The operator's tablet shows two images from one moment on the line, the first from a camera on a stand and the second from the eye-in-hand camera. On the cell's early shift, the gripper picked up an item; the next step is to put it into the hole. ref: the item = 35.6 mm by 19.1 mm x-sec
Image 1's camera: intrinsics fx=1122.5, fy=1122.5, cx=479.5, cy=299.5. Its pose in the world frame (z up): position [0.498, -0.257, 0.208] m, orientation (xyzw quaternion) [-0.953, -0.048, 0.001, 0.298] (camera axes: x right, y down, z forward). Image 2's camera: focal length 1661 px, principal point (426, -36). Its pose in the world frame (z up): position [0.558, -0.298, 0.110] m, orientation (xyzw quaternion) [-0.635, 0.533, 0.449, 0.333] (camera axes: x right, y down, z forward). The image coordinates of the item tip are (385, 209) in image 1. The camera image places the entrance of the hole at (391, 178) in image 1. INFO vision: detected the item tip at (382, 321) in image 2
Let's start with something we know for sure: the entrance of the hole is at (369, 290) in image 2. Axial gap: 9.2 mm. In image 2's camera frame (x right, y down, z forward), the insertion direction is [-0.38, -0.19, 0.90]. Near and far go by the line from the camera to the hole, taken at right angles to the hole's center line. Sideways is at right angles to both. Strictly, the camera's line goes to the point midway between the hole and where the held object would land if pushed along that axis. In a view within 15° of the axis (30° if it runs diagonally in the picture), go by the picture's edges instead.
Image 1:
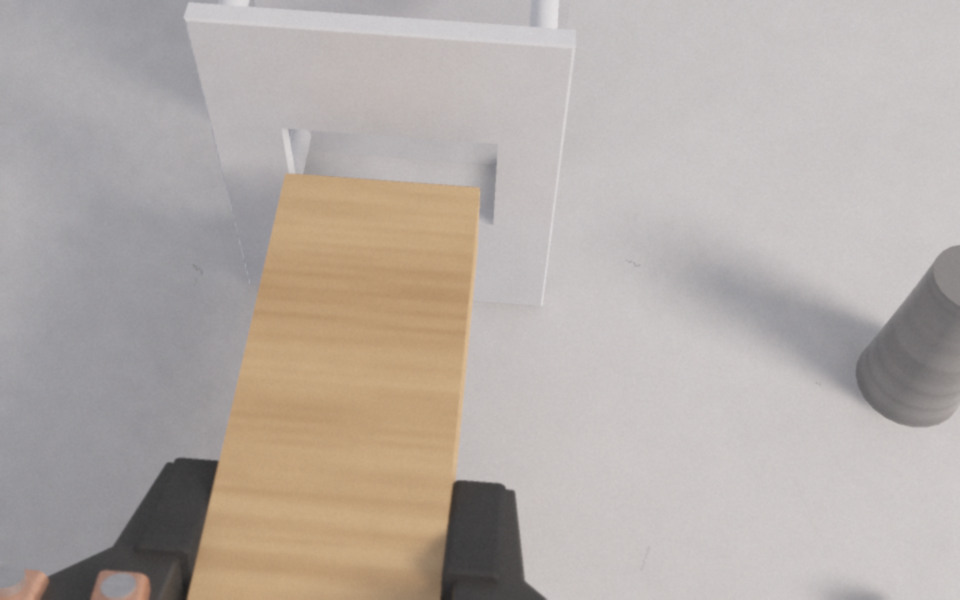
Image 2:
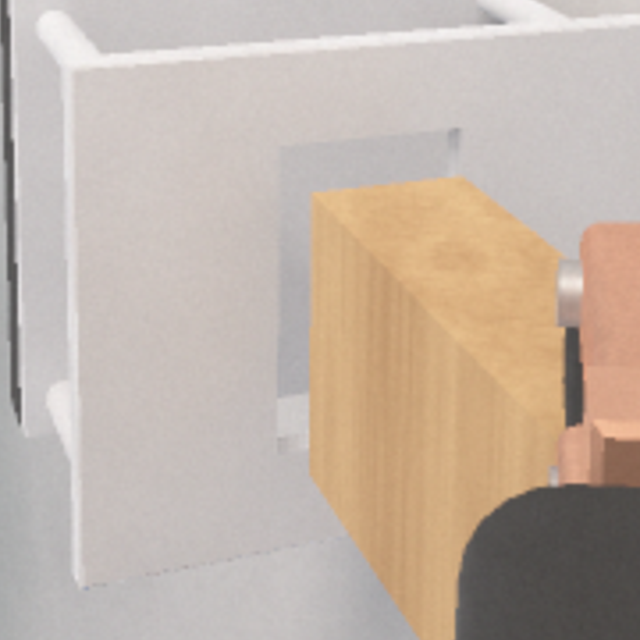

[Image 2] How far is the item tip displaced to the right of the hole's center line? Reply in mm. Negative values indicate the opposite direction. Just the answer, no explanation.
-1.4
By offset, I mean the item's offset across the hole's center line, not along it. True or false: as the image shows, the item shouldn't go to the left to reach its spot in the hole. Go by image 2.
True
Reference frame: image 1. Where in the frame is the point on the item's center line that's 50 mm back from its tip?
(348, 444)
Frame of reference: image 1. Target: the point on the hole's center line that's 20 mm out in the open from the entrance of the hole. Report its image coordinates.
(379, 260)
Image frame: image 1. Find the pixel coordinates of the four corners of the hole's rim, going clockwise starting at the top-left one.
(281, 128), (497, 144), (493, 224), (295, 209)
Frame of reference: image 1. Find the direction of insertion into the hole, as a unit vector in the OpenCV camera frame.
[0.07, -0.82, 0.57]
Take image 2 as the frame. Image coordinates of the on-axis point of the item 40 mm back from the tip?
(524, 477)
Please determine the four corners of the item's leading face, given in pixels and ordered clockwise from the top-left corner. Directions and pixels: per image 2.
(317, 198), (449, 182), (442, 436), (315, 459)
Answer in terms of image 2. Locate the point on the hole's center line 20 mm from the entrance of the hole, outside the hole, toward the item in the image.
(429, 355)
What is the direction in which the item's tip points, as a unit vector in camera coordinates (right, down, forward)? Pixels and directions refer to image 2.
[-0.38, -0.19, 0.91]
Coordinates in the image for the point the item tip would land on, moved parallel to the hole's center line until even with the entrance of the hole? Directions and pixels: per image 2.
(356, 292)
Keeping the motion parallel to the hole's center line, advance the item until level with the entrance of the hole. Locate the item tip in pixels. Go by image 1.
(391, 172)
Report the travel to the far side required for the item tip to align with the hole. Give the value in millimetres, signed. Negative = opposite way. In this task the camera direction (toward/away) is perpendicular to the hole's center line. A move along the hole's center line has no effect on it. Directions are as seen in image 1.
1.7
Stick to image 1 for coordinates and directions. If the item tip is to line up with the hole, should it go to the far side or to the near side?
far side
